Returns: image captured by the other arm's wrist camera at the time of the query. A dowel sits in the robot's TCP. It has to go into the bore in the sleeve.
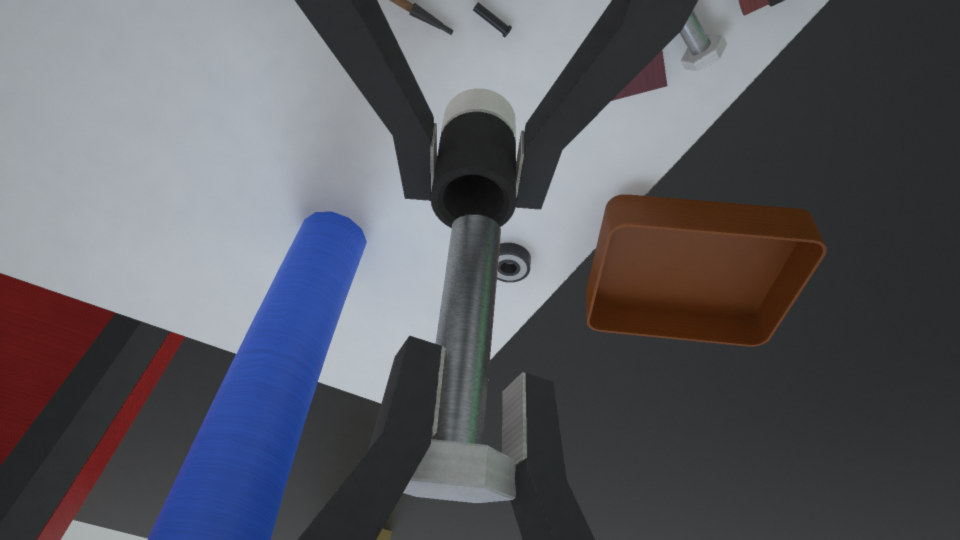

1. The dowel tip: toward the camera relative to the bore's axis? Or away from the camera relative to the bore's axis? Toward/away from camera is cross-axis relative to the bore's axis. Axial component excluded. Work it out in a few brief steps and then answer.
Tip at [476, 225], bore at [473, 203]
Gap along the axis ≈ 3.9 mm
Pushed straight in, it lands at [477, 216]
Its miss has a component of 13.0 px away from the camera
Scale that way ≈ 2.79 px/mm
Offset = 13.0 / 2.79 = 4.7 mm
Answer: Away
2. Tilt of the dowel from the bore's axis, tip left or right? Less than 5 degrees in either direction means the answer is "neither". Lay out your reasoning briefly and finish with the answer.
Tip at [476, 225]
50 mm back along its center line: [456, 405]
If it were straight, that would be at [466, 383]
The difference has a component of 8.2 px left
At about 4.54 px/mm, that's 8.2 / 4.54 = 1.8 mm
Its rear end leans asin(1.8 / 50) = 2° that way, so its tip points right
Answer: neither
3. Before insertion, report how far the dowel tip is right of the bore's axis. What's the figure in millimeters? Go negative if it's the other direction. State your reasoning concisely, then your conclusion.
Tip at [476, 225], bore at [473, 203]
Gap along the axis ≈ 3.9 mm
Pushed straight in, it lands at [477, 216]
Its miss has a component of 5.2 px right
Scale that way ≈ 3.62 px/mm
Offset = 5.2 / 3.62 = 1.4 mm
Answer: 1.4
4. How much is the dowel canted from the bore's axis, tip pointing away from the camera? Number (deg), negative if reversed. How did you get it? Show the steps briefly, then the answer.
Tip at [476, 225]
50 mm back along its center line: [456, 405]
If it were straight, that would be at [466, 383]
The difference has a component of 29.1 px away from the camera
At about 2.38 px/mm, that's 29.1 / 2.38 = 12.2 mm
Its rear end leans asin(12.2 / 50) = 14° that way, so its tip points toward the camera
Answer: -14
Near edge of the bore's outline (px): [474, 177]
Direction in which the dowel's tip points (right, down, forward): [0.09, -0.87, 0.49]
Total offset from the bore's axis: 4.9 mm
